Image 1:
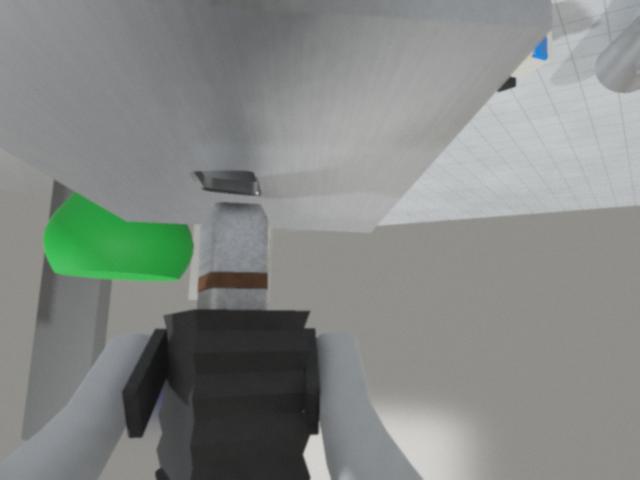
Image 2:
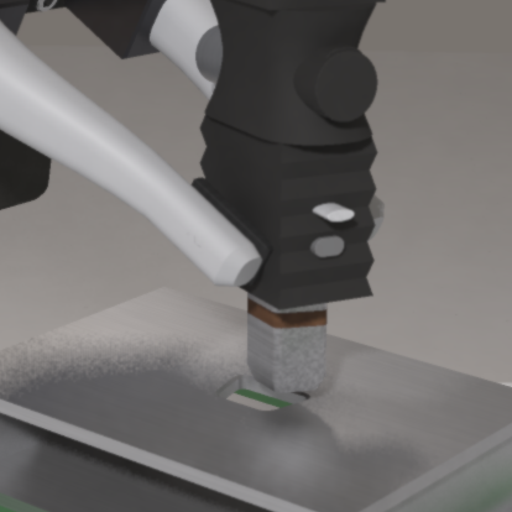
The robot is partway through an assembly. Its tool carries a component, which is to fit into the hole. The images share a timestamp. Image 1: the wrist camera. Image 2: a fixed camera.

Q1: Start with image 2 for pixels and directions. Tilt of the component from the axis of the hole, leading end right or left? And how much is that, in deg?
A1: 0 degrees

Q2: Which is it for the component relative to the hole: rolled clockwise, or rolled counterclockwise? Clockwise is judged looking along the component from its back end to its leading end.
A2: Clockwise

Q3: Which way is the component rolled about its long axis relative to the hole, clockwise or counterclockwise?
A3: Clockwise

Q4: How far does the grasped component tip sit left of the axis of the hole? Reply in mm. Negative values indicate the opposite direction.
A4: -4

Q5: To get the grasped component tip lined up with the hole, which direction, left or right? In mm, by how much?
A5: Left, 4 mm

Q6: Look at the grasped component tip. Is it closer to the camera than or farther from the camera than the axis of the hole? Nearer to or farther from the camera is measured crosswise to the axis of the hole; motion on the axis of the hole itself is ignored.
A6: Closer

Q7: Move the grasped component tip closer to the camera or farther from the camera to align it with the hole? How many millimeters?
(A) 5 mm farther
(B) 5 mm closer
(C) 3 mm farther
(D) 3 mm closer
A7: C

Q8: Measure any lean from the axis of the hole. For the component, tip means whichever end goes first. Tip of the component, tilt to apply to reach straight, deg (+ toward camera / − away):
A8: -3°
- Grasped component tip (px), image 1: (232, 209)
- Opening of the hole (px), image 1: (227, 183)
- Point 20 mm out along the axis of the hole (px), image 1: (218, 310)
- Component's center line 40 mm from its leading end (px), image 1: (225, 465)
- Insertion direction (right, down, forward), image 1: [0.04, -0.99, 0.16]
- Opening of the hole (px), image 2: (258, 393)
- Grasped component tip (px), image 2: (283, 382)
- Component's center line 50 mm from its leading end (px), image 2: (287, 72)
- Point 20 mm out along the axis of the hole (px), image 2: (258, 277)
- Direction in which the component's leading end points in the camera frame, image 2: [-0.02, 0.94, 0.33]
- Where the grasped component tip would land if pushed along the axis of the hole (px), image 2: (282, 400)
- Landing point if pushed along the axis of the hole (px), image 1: (233, 191)
